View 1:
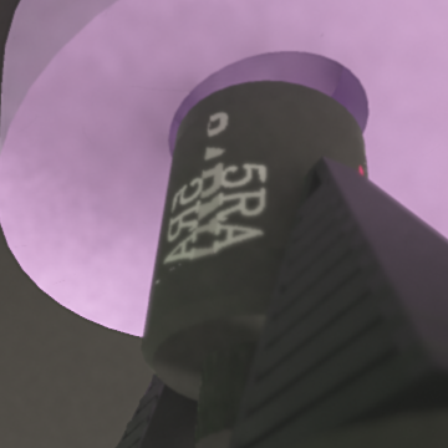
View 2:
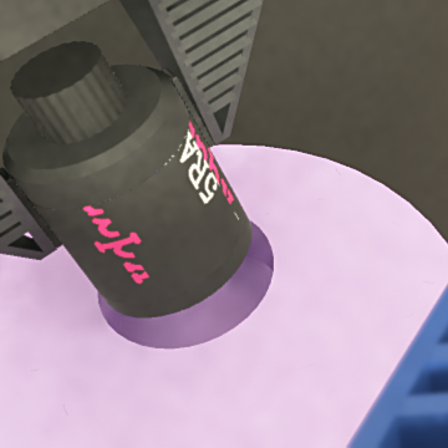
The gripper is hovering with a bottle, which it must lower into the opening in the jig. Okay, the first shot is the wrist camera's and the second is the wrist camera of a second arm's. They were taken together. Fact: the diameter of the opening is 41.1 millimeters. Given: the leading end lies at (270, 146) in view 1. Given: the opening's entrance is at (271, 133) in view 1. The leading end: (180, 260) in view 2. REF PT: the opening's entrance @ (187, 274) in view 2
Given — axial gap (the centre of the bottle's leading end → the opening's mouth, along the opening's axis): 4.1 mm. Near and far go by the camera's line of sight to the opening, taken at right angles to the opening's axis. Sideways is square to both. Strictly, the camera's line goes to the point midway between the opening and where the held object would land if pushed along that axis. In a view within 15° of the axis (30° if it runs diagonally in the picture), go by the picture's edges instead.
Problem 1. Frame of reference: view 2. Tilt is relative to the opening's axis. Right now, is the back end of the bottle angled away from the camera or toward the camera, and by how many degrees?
Away from the camera, 11.1 degrees
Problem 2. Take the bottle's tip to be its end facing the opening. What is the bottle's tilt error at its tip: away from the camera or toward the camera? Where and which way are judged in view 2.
The tip is off by 11.1° toward the camera.
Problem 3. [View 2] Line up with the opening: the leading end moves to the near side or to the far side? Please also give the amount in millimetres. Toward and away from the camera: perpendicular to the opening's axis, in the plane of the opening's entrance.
1 mm to the near side
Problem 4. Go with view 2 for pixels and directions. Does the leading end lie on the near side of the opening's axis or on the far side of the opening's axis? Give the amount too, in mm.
1 mm to the far side
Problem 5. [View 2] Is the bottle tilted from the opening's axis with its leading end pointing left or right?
right
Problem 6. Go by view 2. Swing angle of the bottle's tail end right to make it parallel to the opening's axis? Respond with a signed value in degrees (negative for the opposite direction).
8.3
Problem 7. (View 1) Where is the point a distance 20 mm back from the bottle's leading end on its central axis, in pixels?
(268, 227)
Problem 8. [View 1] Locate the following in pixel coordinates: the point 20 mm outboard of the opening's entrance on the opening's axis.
(295, 210)
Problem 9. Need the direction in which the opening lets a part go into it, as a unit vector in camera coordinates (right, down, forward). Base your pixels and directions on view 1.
[-0.24, -0.76, 0.60]
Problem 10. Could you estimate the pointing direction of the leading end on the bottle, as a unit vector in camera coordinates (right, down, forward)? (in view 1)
[0.00, -0.77, 0.64]
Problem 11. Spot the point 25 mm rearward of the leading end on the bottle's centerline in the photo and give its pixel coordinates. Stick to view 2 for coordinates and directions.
(132, 187)
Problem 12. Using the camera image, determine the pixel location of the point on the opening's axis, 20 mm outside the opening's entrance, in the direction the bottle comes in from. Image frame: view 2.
(166, 222)
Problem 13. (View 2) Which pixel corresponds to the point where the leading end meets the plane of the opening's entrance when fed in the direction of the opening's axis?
(184, 270)
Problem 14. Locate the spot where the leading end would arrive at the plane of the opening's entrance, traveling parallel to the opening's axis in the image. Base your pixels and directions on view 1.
(266, 132)
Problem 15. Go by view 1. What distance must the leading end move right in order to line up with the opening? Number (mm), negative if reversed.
1
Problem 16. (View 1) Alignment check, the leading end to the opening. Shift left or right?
right
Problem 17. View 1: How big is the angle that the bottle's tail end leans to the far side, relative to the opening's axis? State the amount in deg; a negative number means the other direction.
-4.1
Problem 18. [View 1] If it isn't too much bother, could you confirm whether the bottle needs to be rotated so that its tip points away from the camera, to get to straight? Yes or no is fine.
No
